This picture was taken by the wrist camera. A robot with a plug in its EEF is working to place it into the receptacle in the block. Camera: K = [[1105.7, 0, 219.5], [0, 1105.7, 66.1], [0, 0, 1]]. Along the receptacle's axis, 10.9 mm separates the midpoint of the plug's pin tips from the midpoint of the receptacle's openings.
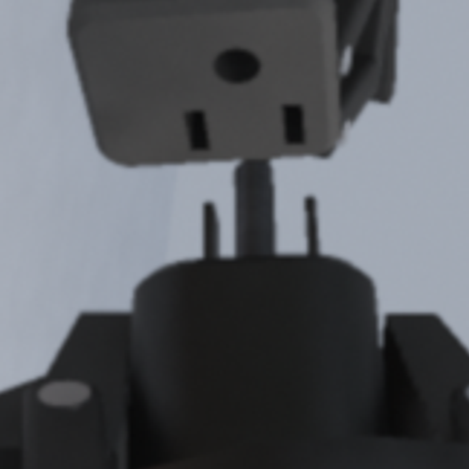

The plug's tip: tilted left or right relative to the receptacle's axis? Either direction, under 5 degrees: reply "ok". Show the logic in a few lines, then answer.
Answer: Tip at [257, 189]
20 mm back along its center line: [262, 346]
If it were straight, that would be at [259, 327]
The difference has a component of 3.3 px right
At about 8.95 px/mm, that's 3.3 / 8.95 = 0.4 mm
Its rear end leans asin(0.4 / 20) = 1° that way, so its tip points left
So: ok
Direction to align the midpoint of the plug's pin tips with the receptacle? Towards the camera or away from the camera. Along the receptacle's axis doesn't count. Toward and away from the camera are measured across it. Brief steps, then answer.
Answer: Tip at [257, 189], receptacle at [241, 99]
Gap along the axis ≈ 10.9 mm
Pushed straight in, it lands at [256, 127]
Its miss has a component of 27.1 px away from the camera
Scale that way ≈ 5.48 px/mm
Offset = 27.1 / 5.48 = 4.9 mm
So: Towards
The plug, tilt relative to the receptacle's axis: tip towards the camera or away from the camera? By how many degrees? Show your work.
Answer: Tip at [257, 189]
20 mm back along its center line: [262, 346]
If it were straight, that would be at [259, 327]
The difference has a component of 22.7 px away from the camera
At about 5.12 px/mm, that's 22.7 / 5.12 = 4.4 mm
Its rear end leans asin(4.4 / 20) = 13° that way, so its tip points towards the camera
So: 13 degrees towards
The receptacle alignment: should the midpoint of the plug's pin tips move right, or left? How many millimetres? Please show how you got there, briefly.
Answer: Tip at [257, 189], receptacle at [241, 99]
Gap along the axis ≈ 10.9 mm
Pushed straight in, it lands at [256, 127]
Its miss has a component of 15.3 px right
Scale that way ≈ 7.73 px/mm
Offset = 15.3 / 7.73 = 2.0 mm
So: 2.0 mm left
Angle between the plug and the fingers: 45 degrees
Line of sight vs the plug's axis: 62 degrees
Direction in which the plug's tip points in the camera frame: [-0.01, -0.82, 0.57]
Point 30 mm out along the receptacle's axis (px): [240, 293]
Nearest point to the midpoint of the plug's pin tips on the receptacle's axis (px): [241, 162]
